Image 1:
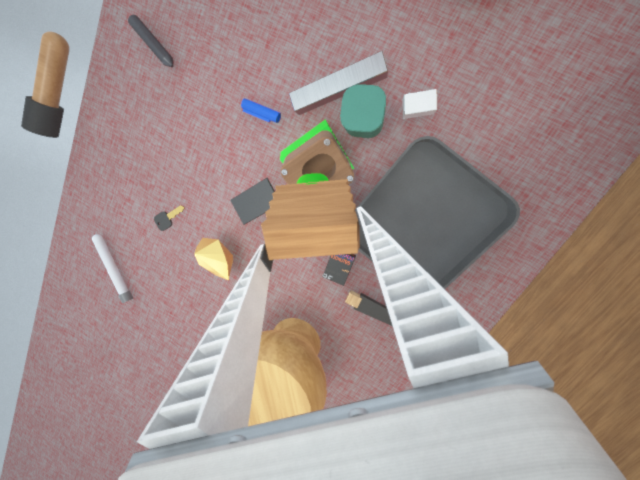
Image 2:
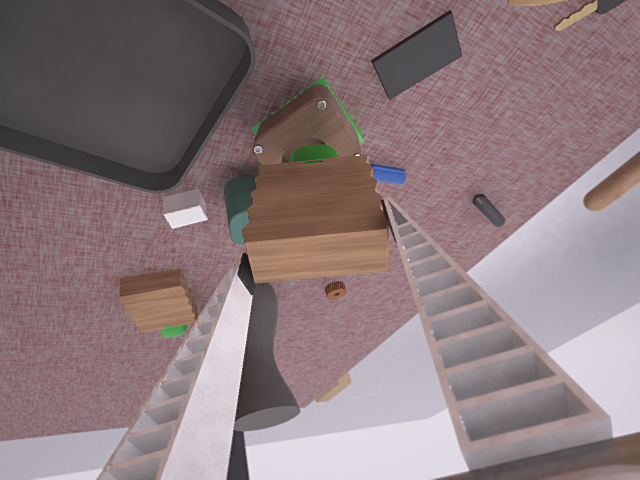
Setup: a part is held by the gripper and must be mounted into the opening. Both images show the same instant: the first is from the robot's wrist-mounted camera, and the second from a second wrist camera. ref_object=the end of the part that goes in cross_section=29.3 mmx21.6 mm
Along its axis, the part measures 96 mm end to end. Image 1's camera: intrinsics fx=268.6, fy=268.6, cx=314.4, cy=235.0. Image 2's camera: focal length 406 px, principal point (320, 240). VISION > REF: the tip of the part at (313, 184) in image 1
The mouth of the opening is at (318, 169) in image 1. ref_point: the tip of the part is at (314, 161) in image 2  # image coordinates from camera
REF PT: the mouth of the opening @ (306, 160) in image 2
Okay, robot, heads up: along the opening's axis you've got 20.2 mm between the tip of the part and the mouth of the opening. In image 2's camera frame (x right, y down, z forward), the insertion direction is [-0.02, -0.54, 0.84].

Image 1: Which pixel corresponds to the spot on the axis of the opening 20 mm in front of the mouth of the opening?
(319, 176)
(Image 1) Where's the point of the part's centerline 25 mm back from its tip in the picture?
(312, 195)
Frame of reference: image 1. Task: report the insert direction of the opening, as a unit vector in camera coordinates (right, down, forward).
[0.00, -0.52, 0.86]
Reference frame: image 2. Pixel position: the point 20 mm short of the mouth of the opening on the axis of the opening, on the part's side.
(305, 173)
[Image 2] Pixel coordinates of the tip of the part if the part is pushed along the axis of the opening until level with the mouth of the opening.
(314, 149)
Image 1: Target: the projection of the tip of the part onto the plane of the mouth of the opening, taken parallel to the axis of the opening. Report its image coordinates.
(313, 177)
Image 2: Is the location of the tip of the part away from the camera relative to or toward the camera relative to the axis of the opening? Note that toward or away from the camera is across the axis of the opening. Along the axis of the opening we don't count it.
toward
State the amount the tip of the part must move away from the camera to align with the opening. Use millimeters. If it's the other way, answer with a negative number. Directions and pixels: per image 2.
+7.5
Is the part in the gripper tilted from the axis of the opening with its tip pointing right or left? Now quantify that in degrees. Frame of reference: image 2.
0 deg
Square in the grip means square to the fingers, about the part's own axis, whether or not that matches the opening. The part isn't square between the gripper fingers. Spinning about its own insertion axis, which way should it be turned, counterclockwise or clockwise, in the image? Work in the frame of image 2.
counterclockwise
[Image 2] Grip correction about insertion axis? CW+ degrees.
-18°
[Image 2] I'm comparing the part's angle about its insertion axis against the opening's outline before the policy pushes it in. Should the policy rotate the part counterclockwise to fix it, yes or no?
Yes.
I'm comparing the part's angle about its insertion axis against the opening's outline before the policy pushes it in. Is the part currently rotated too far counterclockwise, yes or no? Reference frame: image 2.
No.
